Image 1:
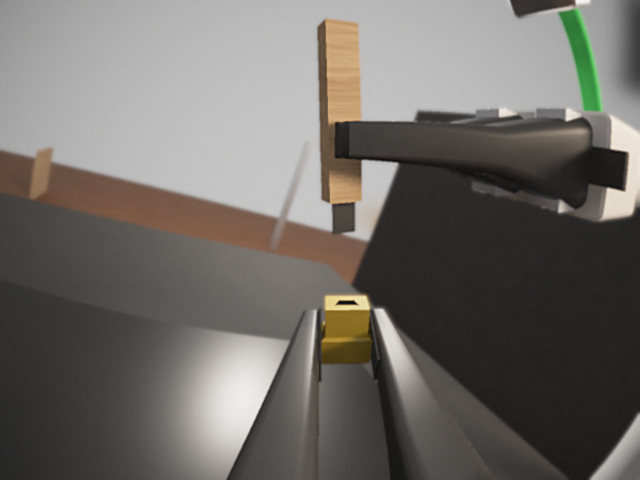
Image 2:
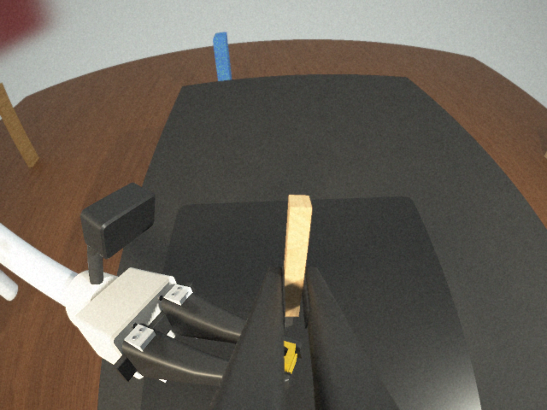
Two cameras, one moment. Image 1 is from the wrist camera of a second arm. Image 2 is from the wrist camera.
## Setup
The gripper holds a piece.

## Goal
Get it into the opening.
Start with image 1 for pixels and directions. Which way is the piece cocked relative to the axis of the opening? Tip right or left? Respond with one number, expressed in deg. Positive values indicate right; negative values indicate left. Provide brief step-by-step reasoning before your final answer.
Tip at [341, 231]
50 mm back along its center line: [339, 83]
If it were straight, that would be at [342, 82]
The difference has a component of 3.8 px left
At about 3.09 px/mm, that's 3.8 / 3.09 = 1.2 mm
Its back end leans asin(1.2 / 50) = 1° that way, so its tip points right
So: 1
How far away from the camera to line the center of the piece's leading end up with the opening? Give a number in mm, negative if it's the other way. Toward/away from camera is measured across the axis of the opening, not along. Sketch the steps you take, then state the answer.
Image 1: tip at [341, 231], opening at [346, 302]
Image 2: tip at [288, 321], opening at [283, 351]
Let g be the gap along the axis, d the offset away from image 1's camera, and s the offset to the right in image 1
s ≈ -2.5 mm
In image 1 it looks 23.8 mm out along the axis: 0.89 g + 0.46 d + 0.01 s = 23.8
In image 2 it looks 1.4 mm across the axis (right is positive): 0.94 d - 0.33 s = 1.4
Solving: g = 26.5 mm, d = 0.6 mm
So: -0.6
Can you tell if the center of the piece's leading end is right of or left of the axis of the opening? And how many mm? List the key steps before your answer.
Tip at [341, 231], opening at [346, 302]
Gap along the axis ≈ 26.6 mm
Pushed straight in, it lands at [340, 301]
Its miss has a component of 6.7 px left
Scale that way ≈ 2.72 px/mm
Offset = 6.7 / 2.72 = 2.5 mm
So: Left, 2.5 mm
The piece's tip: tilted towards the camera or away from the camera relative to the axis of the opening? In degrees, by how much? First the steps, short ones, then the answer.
If it were straight, the piece would be seen about 75° from end-on
It's seen about 75° from end-on
Its back end leans 75 - 75 = 0°
So: 0 deg
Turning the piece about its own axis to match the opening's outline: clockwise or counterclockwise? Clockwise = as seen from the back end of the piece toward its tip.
Clockwise
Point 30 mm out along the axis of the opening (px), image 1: [349, 222]
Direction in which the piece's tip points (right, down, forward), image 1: [0.02, 0.96, 0.28]
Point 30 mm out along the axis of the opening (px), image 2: [285, 320]
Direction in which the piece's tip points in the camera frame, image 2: [-0.04, 0.90, 0.43]
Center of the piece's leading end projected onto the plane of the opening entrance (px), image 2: [285, 348]
